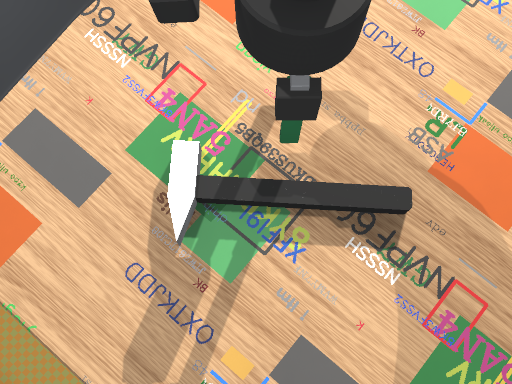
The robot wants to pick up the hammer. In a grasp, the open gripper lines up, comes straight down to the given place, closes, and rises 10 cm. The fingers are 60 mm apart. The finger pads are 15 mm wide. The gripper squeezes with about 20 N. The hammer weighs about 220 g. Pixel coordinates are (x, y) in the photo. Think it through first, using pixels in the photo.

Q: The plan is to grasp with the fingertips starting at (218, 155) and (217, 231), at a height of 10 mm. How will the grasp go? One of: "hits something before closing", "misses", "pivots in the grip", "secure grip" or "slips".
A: Way in: clear.
The fingers overlap it by 5 mm from their tips.
Width at the pads: 18 mm
Once gripped, the pads press on it head-on.
Weight: about 220 g
Center of mass: (198, 185), 16 mm horizontally from the middle of where it's gripped
The pads can hold that.
Answer: secure grip
